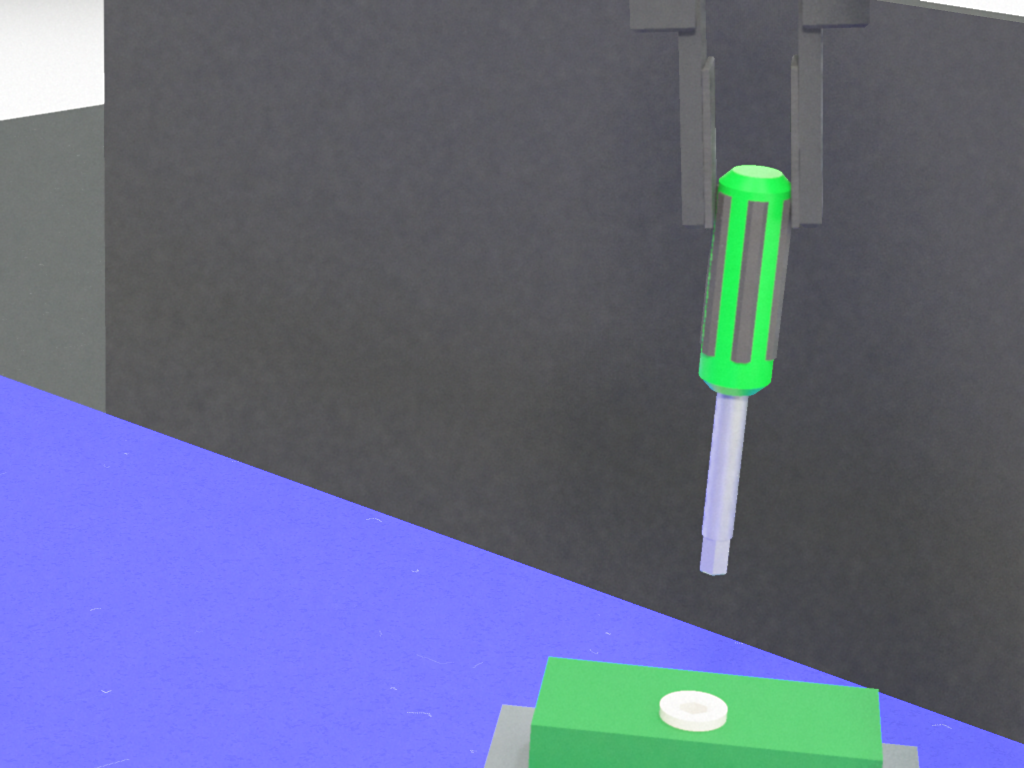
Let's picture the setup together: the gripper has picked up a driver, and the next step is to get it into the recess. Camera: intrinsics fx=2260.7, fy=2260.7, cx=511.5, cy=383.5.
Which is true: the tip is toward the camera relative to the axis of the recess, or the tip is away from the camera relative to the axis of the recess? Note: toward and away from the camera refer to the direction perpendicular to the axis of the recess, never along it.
toward
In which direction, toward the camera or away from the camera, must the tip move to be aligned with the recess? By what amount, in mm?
away, 2 mm
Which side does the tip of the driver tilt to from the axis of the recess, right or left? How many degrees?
left, 1°
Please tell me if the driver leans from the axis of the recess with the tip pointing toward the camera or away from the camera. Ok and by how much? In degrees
away, 1°
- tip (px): (713, 570)
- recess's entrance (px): (693, 706)
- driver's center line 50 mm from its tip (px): (733, 387)
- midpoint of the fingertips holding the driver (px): (753, 220)
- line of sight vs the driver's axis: 66°
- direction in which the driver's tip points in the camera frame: [-0.07, 0.94, 0.33]
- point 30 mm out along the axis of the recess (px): (702, 601)
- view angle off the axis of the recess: 64°
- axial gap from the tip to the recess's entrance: 40 mm
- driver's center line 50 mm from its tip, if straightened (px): (728, 385)
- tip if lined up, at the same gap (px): (705, 565)
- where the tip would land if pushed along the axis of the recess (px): (701, 711)
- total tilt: 2°
